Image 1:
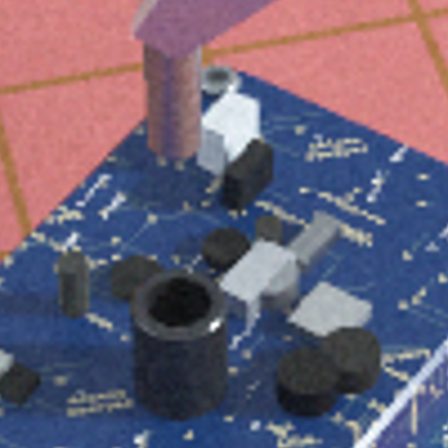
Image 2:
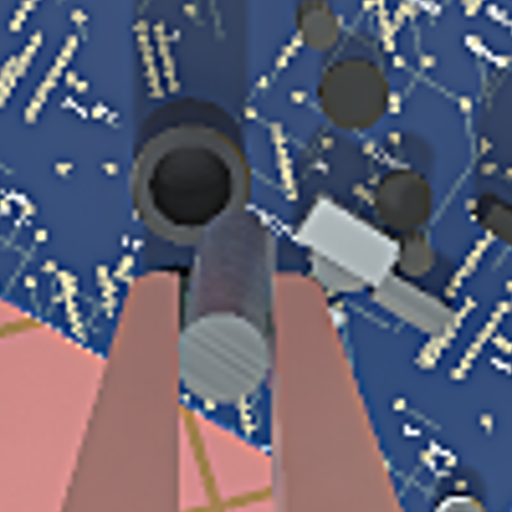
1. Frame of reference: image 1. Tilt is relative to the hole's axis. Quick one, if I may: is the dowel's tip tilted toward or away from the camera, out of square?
Away
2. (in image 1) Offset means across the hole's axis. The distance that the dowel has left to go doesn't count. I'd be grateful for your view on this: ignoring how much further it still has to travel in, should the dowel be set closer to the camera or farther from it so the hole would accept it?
closer
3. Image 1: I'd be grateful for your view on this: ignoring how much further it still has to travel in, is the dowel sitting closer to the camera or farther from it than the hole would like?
farther
